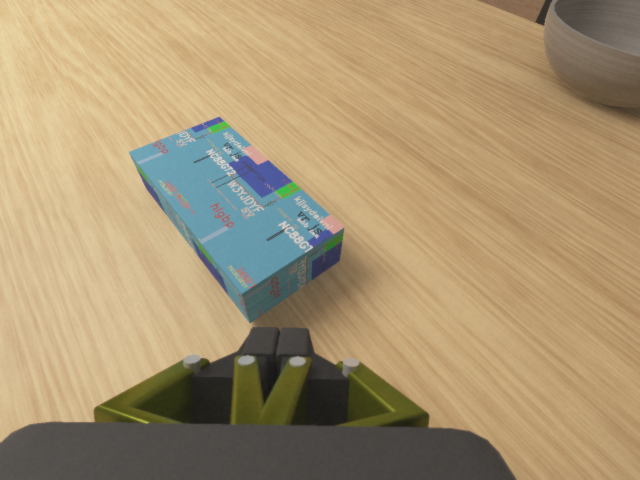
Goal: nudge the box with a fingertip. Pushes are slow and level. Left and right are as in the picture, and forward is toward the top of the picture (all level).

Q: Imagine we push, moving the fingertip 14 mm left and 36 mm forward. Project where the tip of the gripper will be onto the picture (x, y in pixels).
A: (252, 270)

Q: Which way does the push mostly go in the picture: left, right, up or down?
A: up

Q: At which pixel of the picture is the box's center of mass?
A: (232, 205)

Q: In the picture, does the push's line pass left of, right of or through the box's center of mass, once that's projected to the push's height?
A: Through it

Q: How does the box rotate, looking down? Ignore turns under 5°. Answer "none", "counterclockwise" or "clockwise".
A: none

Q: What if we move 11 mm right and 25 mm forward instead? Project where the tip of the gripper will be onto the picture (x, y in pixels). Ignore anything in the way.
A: (311, 295)
